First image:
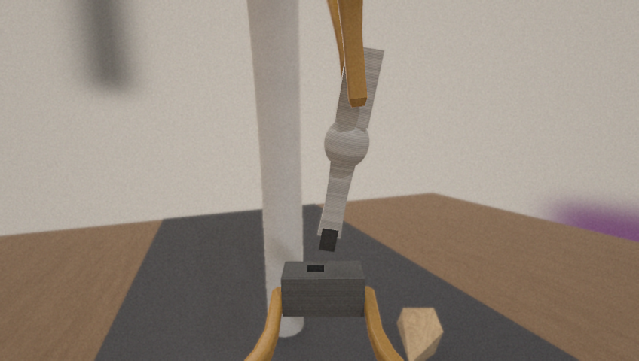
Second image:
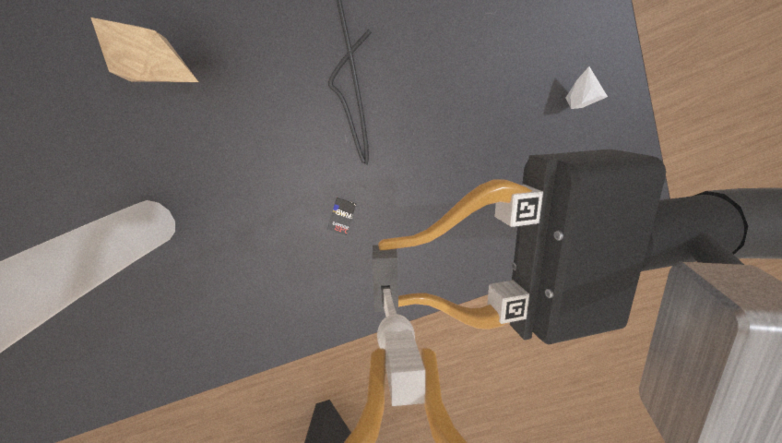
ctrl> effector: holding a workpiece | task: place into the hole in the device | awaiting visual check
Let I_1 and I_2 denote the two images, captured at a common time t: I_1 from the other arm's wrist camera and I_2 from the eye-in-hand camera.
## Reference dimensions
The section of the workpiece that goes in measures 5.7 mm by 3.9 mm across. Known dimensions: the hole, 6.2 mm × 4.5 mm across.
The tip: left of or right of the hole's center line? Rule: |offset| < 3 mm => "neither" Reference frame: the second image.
neither
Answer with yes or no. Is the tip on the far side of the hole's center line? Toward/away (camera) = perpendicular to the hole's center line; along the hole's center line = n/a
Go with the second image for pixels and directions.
no
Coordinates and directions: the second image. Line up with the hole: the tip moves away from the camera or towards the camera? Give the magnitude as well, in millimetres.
away, 4.1 mm
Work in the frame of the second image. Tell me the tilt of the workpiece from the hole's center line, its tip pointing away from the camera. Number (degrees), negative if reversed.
+10
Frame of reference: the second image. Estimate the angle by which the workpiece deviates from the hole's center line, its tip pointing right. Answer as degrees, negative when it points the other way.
-5
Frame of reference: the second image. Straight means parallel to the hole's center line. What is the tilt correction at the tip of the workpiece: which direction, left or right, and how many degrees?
Right, 5°
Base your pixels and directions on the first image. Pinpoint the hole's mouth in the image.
(315, 268)
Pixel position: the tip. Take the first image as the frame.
(326, 248)
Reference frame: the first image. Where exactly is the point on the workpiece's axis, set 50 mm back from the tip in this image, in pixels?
(353, 108)
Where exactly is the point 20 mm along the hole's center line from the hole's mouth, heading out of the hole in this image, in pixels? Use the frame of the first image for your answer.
(314, 217)
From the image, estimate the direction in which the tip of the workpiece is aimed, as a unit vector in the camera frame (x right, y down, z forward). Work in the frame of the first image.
[-0.15, 0.94, 0.31]
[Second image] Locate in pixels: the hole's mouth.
(385, 291)
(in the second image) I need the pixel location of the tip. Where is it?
(385, 292)
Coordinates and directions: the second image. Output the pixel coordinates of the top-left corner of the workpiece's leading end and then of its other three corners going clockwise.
(381, 287), (389, 286), (389, 298), (381, 298)
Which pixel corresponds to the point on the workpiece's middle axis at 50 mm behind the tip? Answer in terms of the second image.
(400, 353)
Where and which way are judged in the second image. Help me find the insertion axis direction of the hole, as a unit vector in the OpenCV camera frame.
[-0.02, -0.35, 0.93]
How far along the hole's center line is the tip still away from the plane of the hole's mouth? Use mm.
8.1 mm
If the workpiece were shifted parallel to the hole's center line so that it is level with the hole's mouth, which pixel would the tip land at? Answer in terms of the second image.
(385, 283)
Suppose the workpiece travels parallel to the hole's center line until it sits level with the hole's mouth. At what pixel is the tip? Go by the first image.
(326, 268)
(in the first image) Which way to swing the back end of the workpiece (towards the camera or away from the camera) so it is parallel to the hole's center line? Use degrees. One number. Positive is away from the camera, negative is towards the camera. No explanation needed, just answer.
+5
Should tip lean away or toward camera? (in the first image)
toward
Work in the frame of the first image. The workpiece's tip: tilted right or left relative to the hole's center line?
left
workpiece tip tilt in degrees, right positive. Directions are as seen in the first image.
-10
